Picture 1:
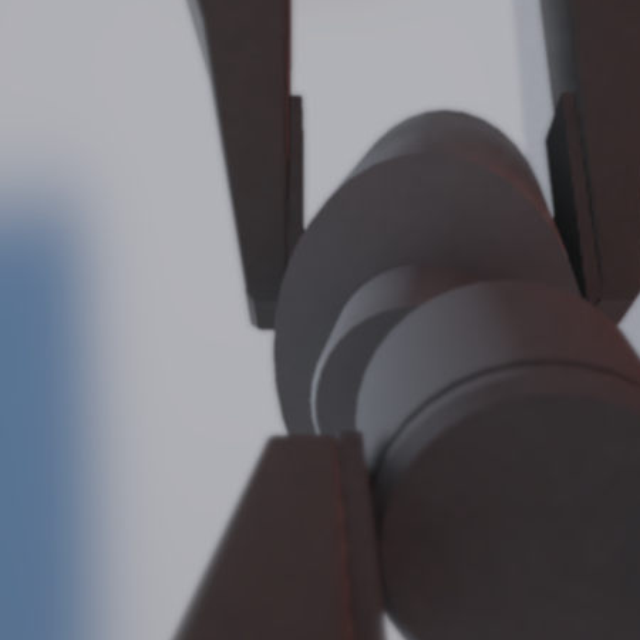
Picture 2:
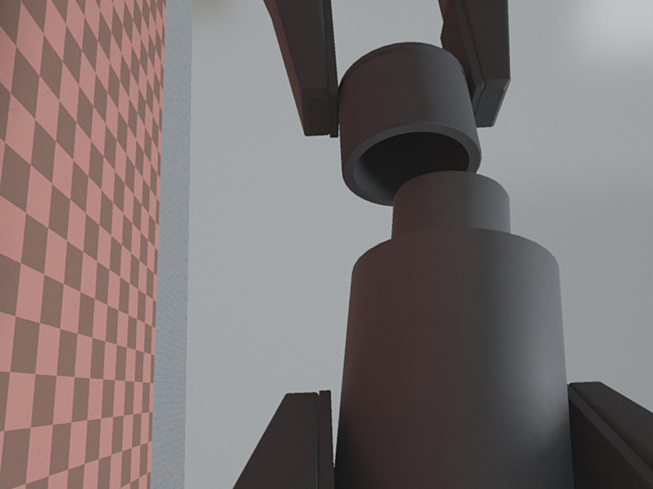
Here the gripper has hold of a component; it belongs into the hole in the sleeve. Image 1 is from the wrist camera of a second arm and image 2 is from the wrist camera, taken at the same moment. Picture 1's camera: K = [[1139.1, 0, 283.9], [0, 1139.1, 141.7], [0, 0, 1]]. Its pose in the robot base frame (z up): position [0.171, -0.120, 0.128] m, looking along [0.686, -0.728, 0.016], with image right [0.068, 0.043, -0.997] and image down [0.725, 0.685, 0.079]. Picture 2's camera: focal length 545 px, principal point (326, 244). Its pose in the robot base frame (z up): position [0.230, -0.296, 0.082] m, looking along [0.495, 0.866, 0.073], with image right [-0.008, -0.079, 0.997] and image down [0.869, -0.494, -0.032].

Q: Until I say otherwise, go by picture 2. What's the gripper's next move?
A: Swing the component's tail end 9° right and 4° toward the camera, pivoting on its tip. Move the component 7.4 mm left and 4.0 mm toward the camera. Then guide it straight in.
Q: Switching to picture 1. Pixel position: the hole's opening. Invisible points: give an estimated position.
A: (502, 418)
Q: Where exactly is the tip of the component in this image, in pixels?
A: (419, 409)
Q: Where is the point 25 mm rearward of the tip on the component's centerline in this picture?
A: (429, 345)
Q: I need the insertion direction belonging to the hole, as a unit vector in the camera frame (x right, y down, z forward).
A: [-0.03, 0.22, -0.98]
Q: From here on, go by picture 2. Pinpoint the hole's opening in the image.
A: (411, 169)
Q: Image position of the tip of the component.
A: (450, 198)
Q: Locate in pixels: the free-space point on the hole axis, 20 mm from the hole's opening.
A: (421, 249)
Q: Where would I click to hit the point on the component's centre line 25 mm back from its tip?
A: (448, 309)
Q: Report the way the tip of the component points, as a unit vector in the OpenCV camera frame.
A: [0.10, -0.92, 0.39]
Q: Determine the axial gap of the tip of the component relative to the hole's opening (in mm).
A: 6.5 mm
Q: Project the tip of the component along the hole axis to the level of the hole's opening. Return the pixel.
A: (446, 174)
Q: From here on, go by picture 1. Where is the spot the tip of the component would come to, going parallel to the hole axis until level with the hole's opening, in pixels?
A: (424, 437)
